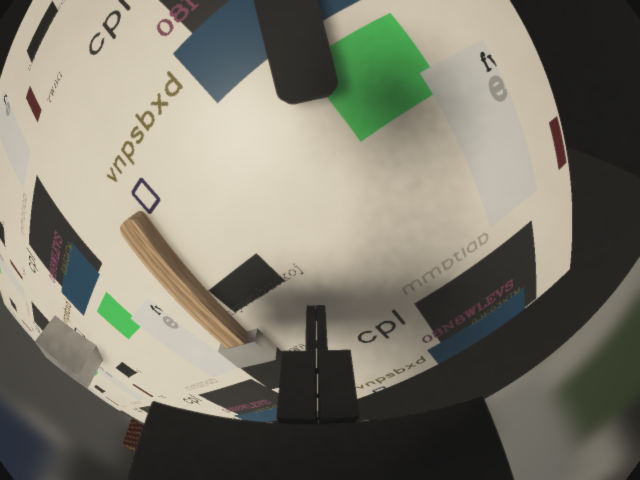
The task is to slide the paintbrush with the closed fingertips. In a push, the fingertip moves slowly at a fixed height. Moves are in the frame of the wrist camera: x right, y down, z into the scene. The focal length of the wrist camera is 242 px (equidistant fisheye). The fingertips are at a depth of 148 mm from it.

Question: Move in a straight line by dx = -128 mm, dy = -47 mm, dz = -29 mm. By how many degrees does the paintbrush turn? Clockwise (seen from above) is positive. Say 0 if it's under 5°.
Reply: -14

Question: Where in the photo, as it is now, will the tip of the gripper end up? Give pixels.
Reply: [118, 237]

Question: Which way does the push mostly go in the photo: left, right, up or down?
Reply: left
